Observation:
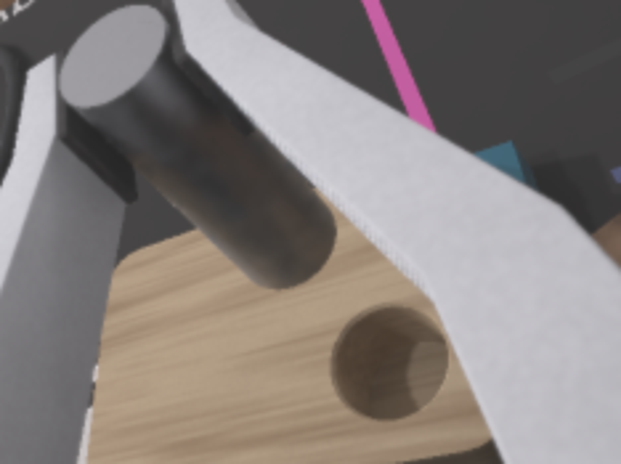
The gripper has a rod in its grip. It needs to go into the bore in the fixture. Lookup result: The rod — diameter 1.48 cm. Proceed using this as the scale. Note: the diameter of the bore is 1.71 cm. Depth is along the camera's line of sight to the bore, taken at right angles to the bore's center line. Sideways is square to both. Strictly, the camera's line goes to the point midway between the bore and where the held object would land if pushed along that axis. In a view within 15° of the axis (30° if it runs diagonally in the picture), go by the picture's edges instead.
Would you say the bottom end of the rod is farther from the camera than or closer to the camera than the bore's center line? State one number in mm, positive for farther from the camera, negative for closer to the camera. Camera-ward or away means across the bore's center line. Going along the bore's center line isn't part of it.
4.8

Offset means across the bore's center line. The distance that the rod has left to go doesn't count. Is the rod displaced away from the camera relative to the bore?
Yes

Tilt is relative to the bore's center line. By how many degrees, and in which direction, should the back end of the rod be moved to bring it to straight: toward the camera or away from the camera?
5°, away from the camera

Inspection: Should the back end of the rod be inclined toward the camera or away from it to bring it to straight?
The back end should be inclined 5° away from the camera.

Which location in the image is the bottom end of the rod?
(285, 239)

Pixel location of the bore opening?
(387, 359)

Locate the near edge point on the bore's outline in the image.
(427, 400)

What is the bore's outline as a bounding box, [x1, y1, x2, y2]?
[333, 305, 446, 418]

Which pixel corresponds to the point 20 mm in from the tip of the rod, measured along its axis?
(210, 159)

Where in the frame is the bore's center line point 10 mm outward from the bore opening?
(353, 323)

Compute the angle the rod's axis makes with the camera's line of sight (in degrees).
41

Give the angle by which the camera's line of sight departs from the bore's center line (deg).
37

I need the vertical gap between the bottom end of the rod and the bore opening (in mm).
24.7

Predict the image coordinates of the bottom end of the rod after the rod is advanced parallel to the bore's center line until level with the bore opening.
(373, 331)

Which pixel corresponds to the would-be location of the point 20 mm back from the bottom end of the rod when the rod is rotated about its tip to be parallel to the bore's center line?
(203, 153)

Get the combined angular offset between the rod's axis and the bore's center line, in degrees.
5
